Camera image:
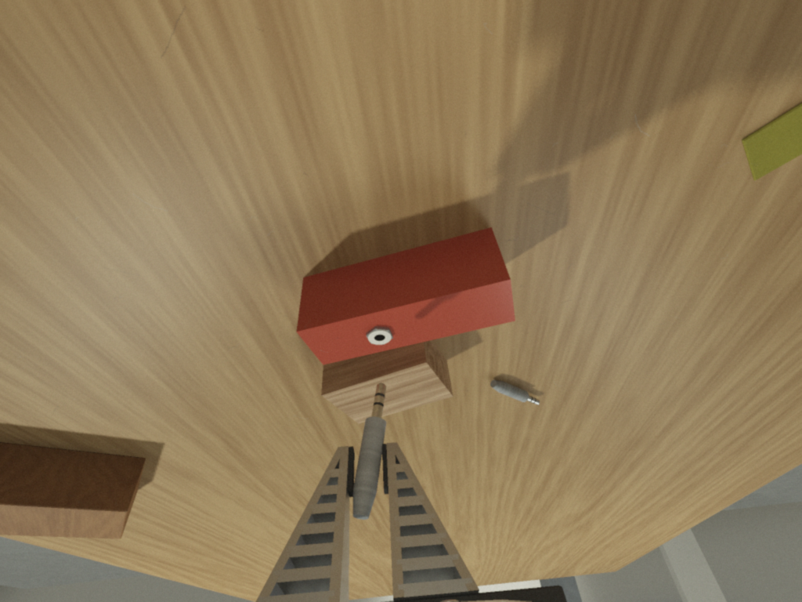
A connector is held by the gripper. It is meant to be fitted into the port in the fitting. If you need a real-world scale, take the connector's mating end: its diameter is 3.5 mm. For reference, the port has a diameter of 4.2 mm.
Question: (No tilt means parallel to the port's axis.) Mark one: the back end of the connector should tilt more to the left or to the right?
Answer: right
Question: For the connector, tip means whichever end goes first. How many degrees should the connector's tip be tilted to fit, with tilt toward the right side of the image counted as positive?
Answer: -10.3°
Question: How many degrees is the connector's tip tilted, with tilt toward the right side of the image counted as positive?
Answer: 10.3°
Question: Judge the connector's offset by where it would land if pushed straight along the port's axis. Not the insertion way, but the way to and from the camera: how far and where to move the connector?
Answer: 5.2 mm closer to the camera
